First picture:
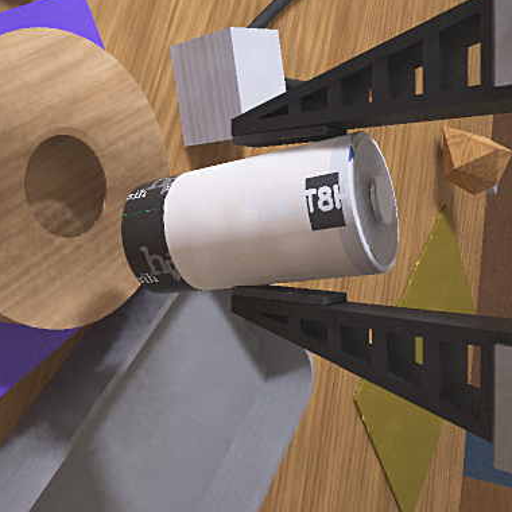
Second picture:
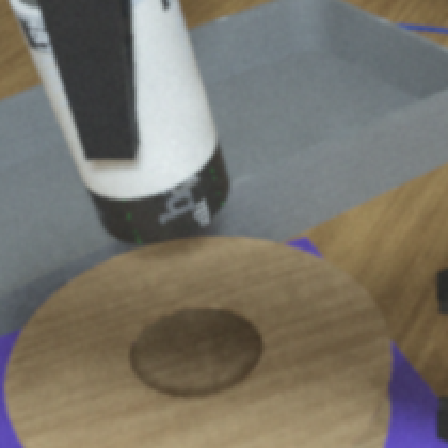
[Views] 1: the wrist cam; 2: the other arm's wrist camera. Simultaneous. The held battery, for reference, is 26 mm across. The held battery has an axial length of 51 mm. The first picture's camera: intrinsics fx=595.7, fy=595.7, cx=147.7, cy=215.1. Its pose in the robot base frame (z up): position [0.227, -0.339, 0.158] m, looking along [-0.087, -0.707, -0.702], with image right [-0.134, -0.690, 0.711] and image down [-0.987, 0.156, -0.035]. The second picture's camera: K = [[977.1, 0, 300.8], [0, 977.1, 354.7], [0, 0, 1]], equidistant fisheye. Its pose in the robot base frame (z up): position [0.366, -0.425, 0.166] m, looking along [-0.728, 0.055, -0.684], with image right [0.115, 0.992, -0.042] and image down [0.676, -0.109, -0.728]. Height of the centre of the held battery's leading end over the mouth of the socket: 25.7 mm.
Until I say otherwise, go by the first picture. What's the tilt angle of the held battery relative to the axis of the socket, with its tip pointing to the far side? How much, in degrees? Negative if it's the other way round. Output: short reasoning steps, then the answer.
If it were straight, the held battery would be seen about 46° from end-on
It's seen about 54° from end-on
Its tail end leans 54 - 46 = 8° to the far side, so its tip points to the near side
Answer: -8
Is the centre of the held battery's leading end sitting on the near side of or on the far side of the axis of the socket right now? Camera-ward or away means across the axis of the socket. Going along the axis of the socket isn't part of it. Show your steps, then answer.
The first picture: tip at (156, 237), socket at (70, 186)
The second picture: tip at (164, 198), socket at (195, 346)
Let g be the gap along the axis, d the offset away from the first picture's camera, and s the offset downward in the first picture
s ≈ 13.8 mm
In the first picture it looks 18.3 mm out along the axis: 0.62 g + 0.78 d - 0.06 s = 18.3
In the second picture it looks -1.6 mm across the axis (right is positive): -0.98 d + 0.17 s = -1.6
Solving: g = 25.8 mm, d = 4.0 mm
Answer: Far side
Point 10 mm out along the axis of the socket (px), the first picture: (95, 183)
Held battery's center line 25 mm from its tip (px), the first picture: (253, 221)
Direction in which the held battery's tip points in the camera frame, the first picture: [-0.79, 0.15, 0.60]
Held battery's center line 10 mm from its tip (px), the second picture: (150, 158)
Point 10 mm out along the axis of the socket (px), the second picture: (189, 307)
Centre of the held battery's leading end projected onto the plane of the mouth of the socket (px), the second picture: (180, 301)
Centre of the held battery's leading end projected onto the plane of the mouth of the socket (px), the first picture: (85, 238)
